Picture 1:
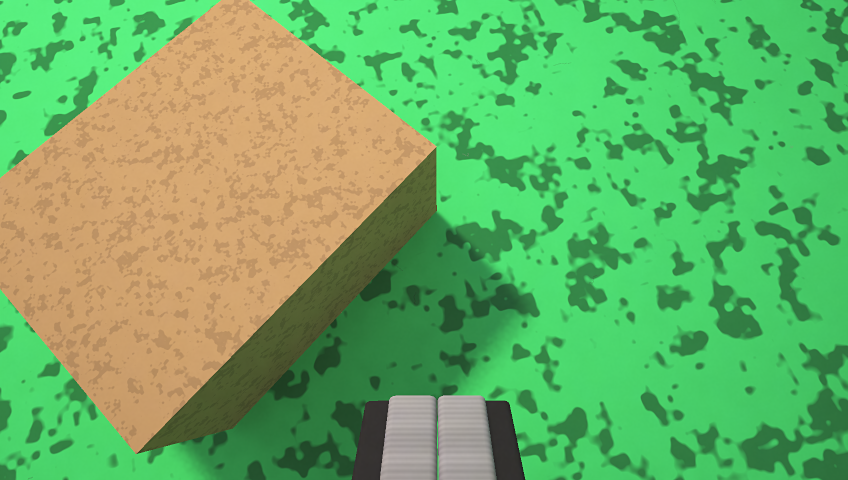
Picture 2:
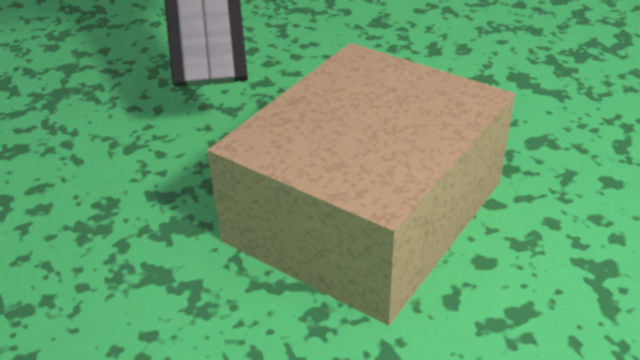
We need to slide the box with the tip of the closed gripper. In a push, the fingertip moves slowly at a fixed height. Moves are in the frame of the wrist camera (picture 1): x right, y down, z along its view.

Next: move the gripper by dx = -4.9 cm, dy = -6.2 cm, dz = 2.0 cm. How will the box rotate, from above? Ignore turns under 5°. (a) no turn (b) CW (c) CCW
c
